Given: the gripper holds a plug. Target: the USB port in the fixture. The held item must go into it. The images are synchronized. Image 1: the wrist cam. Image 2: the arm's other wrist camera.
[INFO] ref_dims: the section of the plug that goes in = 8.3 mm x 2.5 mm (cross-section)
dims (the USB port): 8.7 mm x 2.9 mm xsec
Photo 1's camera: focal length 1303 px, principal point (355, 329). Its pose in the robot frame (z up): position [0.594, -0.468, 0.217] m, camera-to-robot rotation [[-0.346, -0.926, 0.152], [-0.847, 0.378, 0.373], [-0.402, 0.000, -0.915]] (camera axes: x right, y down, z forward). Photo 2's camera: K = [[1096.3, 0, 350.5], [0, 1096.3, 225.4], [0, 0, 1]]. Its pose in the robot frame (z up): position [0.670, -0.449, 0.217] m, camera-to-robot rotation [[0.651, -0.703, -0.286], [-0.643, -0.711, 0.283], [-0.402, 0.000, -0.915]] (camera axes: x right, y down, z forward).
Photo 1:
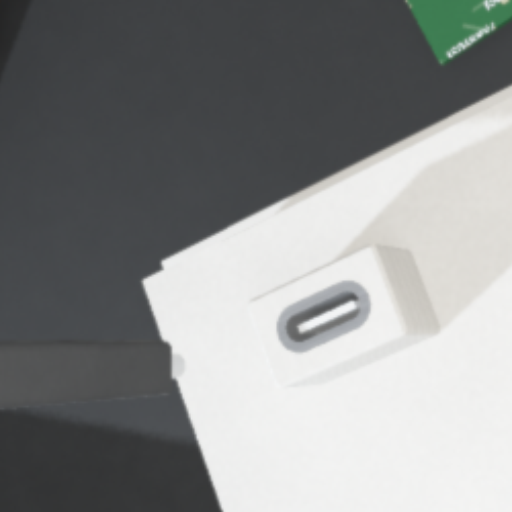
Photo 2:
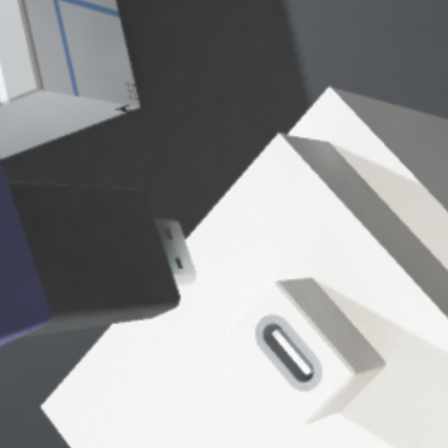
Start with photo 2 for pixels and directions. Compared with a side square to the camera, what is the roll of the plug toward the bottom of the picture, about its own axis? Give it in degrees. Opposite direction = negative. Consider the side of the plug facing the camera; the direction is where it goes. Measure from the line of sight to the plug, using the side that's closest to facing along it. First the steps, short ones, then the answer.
Across its tip, its midline runs from (169, 220) to (192, 284)
Square to the camera, that would run from (179, 217) to (182, 286)
So it's rolled about 20° toward the top of the picture
Answer: -20
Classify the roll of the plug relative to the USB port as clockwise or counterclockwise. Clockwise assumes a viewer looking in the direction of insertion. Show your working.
Across its tip, its midline runs from (169, 220) to (192, 284)
Matched to the USB port, that would run from (160, 227) to (201, 277)
So it's rolled about 22° clockwise
Answer: Clockwise
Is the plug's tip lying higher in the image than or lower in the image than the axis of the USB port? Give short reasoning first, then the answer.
Tip at (180, 252), USB port at (288, 352)
Gap along the axis ≈ 7.8 mm
Pushed straight in, it lands at (214, 250)
Its miss has a component of 110.5 px toward the top of the picture
Scale that way ≈ 8.15 px/mm
Offset = 110.5 / 8.15 = 13.6 mm
Answer: Higher
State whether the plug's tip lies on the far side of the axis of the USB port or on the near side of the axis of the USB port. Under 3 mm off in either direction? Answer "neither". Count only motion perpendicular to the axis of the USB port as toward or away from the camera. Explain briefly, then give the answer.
Photo 2: tip at (180, 252), USB port at (288, 352)
Photo 1: tip at (151, 365), USB port at (323, 316)
Let g be the gap along the axis, d the offset away from photo 2's camera, and s the offset downward in photo 2
s ≈ -13.6 mm
In photo 2 it looks 9.8 mm out along the axis: 0.47 g + 0.88 d + 0.1 s = 9.8
In photo 1 it looks 5.2 mm across the axis (down is positive): 0.97 d + 0.23 s = 5.2
Solving: g = 7.7 mm, d = 8.6 mm
Answer: Far side
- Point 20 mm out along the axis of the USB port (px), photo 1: (224, 314)
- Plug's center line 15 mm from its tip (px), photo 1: (59, 369)
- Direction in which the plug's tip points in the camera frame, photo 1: [0.40, 0.00, 0.92]
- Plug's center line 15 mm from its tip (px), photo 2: (103, 255)
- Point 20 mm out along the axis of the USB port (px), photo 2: (201, 373)
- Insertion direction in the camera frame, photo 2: [0.40, 0.00, 0.92]
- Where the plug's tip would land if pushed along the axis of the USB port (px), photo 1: (191, 363)
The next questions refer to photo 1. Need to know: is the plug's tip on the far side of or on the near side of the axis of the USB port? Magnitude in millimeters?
15.3 mm to the far side
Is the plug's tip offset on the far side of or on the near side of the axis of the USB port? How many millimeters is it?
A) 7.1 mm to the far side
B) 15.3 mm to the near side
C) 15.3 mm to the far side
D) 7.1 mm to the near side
C
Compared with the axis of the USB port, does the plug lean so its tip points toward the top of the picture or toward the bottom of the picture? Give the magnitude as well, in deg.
0 degrees
